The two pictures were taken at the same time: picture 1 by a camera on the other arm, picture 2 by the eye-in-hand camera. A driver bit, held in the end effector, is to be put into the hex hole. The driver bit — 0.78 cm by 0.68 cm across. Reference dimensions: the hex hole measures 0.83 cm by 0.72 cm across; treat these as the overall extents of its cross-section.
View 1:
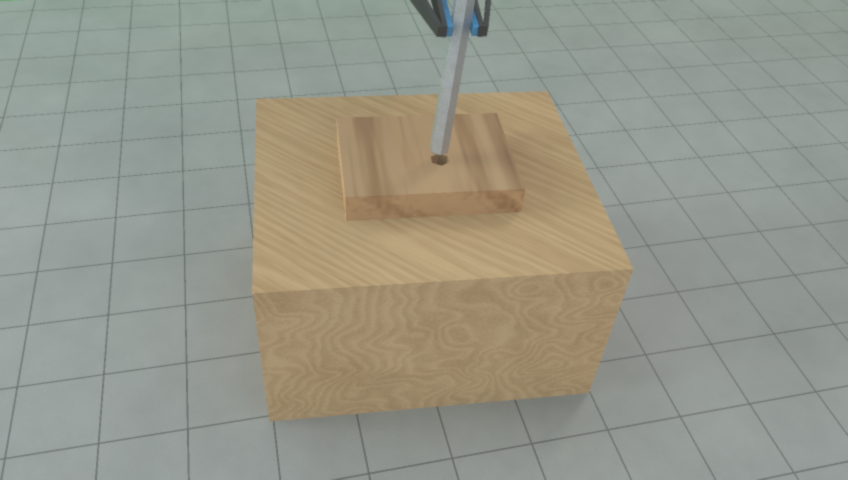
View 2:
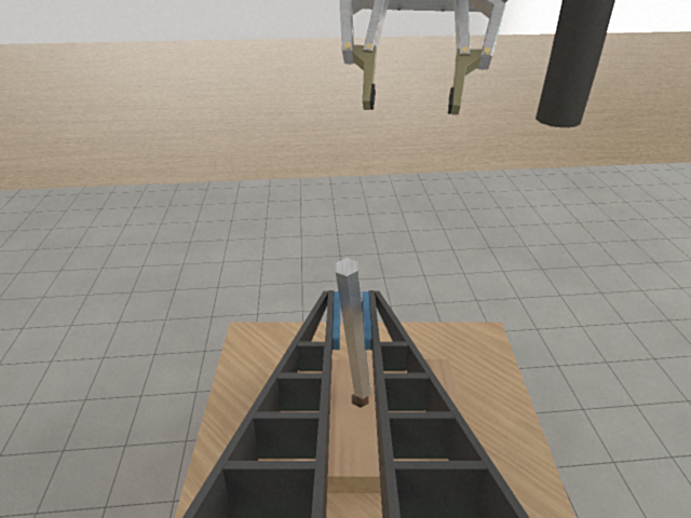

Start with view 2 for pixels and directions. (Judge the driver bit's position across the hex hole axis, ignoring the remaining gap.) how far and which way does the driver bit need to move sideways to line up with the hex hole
1.0 mm left
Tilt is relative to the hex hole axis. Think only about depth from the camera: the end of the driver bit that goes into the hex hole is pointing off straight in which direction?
Away from the camera
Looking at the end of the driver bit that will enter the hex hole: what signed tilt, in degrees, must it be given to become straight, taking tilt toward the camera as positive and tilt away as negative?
7°
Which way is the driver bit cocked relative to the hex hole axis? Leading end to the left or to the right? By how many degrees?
Right, 5°
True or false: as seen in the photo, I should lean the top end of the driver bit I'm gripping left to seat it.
False
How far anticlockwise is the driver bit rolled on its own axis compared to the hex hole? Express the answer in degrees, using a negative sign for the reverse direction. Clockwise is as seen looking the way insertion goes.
0
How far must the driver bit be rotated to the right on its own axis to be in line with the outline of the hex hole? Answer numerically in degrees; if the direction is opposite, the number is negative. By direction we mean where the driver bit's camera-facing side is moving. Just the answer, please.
0
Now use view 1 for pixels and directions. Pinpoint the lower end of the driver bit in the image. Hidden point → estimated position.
(438, 151)
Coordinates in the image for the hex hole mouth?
(439, 159)
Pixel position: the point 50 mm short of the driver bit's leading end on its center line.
(458, 32)
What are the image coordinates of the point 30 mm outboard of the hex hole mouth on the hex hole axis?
(446, 96)
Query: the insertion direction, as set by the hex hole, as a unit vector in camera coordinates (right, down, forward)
[-0.06, 0.73, 0.68]
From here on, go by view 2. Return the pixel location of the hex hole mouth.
(360, 399)
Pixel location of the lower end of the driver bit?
(362, 390)
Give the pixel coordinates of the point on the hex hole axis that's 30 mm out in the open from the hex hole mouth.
(361, 349)
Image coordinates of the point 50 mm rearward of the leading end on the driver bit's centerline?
(352, 311)
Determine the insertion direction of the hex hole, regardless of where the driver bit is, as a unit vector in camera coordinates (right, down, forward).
[0.00, 0.80, 0.59]
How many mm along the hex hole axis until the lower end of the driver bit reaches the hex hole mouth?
4.8 mm
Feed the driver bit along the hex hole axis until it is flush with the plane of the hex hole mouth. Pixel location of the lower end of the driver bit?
(362, 398)
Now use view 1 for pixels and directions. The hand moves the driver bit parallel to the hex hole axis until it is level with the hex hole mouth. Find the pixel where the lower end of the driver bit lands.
(437, 160)
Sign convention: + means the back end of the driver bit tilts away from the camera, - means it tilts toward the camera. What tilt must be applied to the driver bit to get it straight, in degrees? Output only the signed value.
-8
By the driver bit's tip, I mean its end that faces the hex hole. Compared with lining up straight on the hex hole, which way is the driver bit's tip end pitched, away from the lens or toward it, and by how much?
Toward the lens, 8°
